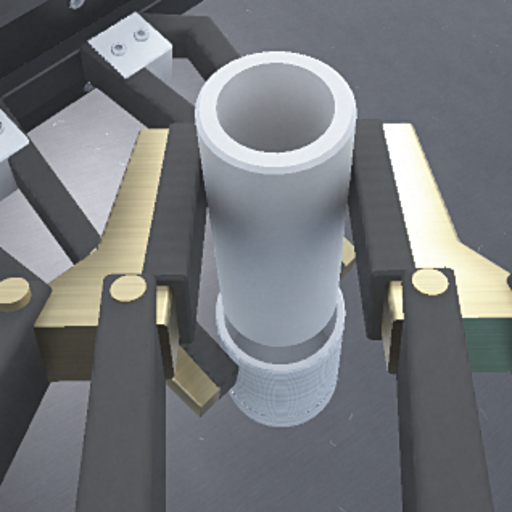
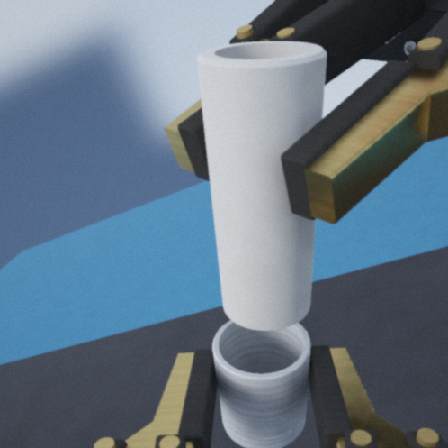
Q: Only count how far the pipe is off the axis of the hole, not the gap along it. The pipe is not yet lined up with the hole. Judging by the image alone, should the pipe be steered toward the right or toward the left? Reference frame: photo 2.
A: Toward the left
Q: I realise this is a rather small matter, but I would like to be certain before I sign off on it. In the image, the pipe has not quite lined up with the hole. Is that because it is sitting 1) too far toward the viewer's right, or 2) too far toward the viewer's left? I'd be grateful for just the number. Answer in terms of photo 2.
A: 1
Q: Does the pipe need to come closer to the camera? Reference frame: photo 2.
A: Yes.
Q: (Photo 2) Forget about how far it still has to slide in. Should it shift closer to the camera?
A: Yes
